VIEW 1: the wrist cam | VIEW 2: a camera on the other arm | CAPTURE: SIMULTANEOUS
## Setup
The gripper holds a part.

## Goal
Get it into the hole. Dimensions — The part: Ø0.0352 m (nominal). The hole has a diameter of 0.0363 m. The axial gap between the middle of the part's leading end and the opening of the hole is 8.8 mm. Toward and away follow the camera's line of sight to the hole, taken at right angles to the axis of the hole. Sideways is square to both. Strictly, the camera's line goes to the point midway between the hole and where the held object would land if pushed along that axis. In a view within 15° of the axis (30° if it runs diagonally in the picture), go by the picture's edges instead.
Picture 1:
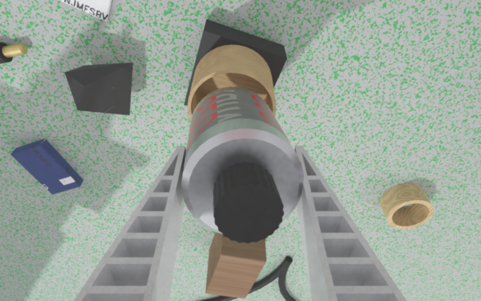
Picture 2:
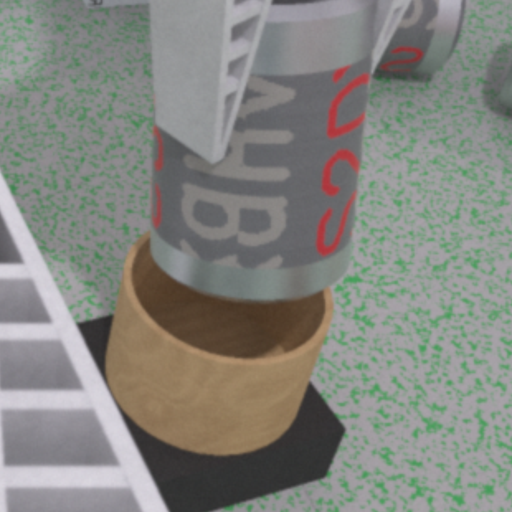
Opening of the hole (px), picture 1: (231, 110)
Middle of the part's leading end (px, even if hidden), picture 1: (232, 126)
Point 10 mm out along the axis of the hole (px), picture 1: (231, 123)
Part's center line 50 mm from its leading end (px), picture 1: (243, 185)
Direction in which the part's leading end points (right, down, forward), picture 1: [-0.09, -0.41, 0.91]
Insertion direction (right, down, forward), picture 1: [0.00, -0.63, 0.77]
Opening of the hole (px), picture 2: (227, 285)
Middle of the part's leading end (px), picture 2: (247, 258)
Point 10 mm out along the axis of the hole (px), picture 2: (238, 247)
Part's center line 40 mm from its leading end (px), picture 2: (261, 51)
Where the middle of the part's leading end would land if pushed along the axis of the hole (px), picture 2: (237, 292)
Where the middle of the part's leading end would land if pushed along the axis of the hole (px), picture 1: (232, 115)

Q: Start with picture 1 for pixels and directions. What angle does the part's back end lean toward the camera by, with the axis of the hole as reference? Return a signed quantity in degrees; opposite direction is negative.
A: +15

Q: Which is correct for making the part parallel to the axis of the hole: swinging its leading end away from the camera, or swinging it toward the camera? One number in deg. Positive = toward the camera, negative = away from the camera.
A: +15

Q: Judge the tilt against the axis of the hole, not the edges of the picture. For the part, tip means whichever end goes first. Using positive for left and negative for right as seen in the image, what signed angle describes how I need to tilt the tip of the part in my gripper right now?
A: -4°

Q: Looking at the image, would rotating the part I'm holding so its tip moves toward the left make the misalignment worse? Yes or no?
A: Yes

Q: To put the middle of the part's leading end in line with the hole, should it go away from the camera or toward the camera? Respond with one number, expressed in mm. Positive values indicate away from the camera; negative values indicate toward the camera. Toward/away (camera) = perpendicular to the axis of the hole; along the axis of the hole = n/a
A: -2.3

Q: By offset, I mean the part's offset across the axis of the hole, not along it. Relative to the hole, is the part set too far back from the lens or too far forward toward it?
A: Too far back from the lens, 2.3 mm.

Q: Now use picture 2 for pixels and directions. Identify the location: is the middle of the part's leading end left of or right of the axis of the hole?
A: Right

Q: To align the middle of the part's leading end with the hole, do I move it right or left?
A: Left

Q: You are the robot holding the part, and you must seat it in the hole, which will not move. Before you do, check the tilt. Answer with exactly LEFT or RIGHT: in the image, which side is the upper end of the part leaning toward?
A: LEFT
